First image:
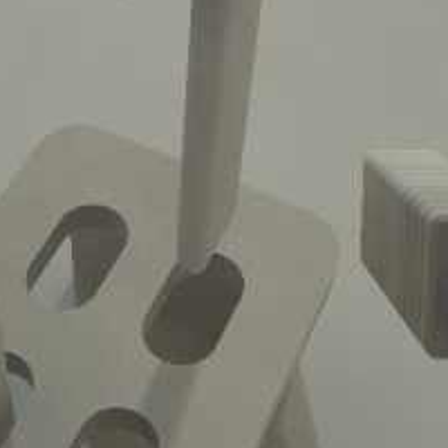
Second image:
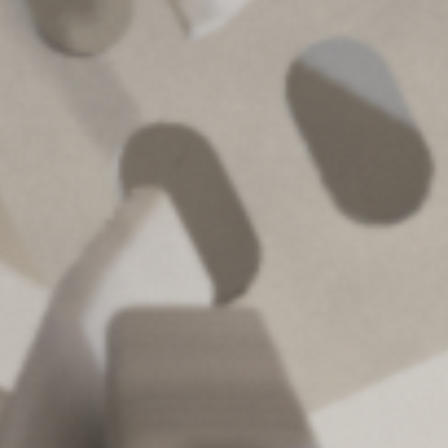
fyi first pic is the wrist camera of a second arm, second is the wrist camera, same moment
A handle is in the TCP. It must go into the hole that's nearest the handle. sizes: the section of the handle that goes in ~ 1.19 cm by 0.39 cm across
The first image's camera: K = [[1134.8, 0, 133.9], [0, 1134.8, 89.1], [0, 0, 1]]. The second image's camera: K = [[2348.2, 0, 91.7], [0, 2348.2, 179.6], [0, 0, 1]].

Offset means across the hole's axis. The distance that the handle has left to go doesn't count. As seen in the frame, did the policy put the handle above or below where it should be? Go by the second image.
Below
